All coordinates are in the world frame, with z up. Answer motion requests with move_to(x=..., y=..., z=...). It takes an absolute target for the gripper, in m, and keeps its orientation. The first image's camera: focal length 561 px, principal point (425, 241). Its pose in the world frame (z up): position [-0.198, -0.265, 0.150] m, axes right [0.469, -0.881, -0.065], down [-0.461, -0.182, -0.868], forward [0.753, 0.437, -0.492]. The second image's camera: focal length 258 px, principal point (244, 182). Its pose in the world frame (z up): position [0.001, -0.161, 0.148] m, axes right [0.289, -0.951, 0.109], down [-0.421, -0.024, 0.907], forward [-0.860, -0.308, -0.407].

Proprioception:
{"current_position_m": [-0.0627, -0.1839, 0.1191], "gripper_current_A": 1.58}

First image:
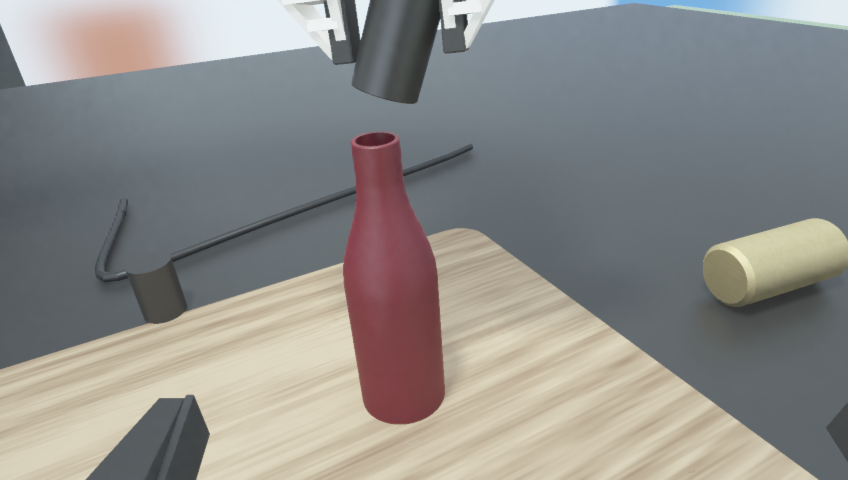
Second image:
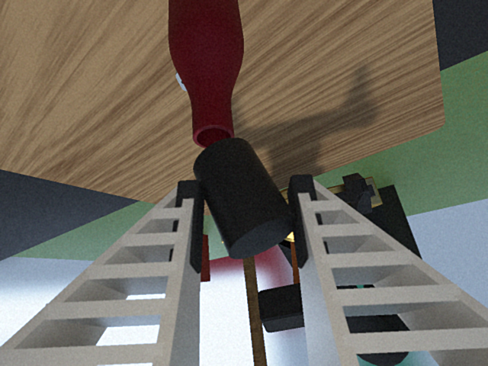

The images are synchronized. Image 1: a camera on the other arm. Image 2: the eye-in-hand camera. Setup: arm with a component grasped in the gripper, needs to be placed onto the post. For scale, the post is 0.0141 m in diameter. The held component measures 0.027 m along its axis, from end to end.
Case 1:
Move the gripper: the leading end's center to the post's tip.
move_to(x=-0.0681, y=-0.1827, z=0.1073)
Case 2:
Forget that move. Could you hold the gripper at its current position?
move_to(x=-0.0627, y=-0.1839, z=0.1191)
